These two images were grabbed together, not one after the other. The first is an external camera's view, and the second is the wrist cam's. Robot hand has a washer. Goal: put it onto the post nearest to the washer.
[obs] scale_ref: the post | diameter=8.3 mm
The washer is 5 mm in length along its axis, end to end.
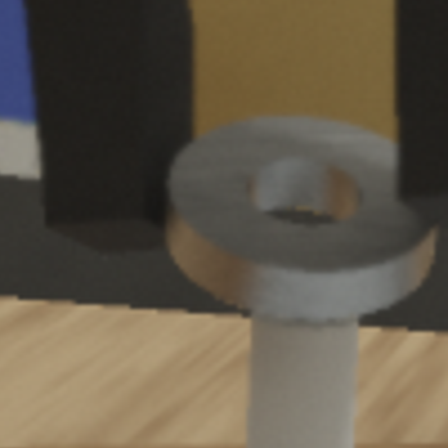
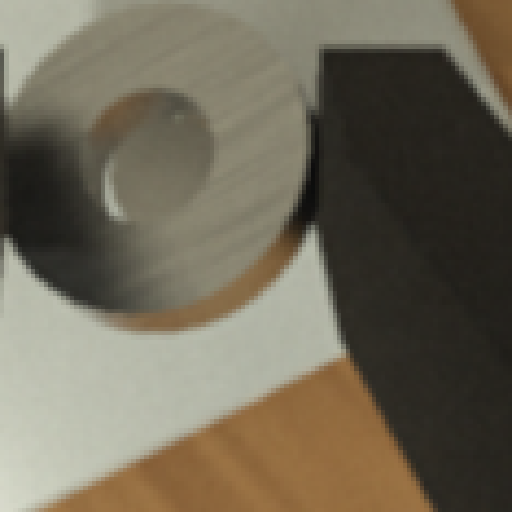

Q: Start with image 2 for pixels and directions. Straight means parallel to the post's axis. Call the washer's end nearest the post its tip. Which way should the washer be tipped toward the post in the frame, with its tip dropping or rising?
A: rising

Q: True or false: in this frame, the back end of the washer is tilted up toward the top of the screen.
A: True

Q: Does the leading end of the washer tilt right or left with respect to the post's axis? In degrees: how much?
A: right, 10.5 degrees

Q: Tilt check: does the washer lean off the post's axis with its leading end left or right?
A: right
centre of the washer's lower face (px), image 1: (299,240)
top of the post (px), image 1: (305,317)
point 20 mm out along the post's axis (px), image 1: (316,58)
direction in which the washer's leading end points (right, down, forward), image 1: [-0.10, 0.84, 0.54]
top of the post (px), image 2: (170,177)
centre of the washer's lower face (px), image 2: (169,179)
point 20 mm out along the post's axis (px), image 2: (125,200)
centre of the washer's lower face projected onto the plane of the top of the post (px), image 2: (180,173)
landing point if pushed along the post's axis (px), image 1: (295,317)
